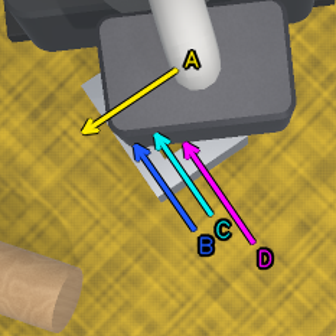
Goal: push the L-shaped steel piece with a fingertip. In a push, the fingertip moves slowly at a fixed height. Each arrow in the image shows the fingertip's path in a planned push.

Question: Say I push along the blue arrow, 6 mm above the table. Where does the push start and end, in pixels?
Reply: From (193, 229) to (136, 146)

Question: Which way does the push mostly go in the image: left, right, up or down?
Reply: up

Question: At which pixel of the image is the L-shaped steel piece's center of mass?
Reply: (160, 142)

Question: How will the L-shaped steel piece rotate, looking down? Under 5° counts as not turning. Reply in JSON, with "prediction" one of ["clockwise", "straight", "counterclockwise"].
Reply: {"prediction": "clockwise"}
